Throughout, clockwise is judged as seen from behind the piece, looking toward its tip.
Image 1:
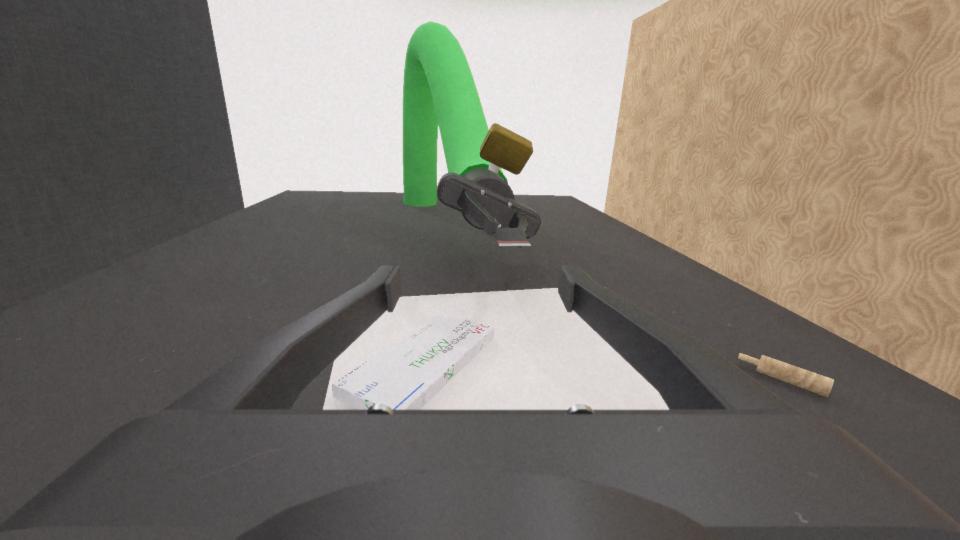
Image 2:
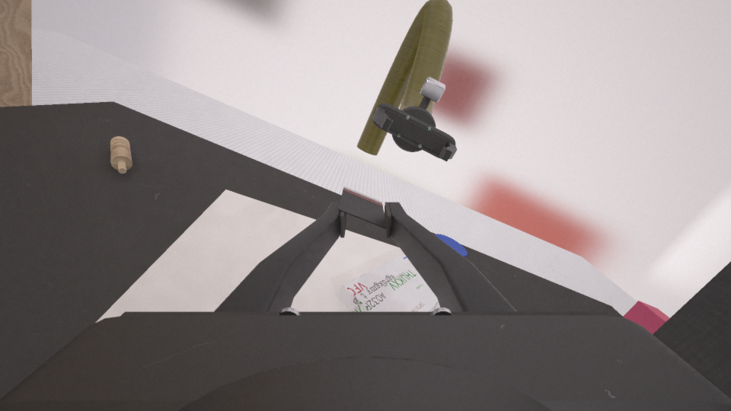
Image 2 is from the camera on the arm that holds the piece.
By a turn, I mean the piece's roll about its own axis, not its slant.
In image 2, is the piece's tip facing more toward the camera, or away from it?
Away
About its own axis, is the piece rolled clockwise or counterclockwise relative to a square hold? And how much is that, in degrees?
Clockwise, 23°
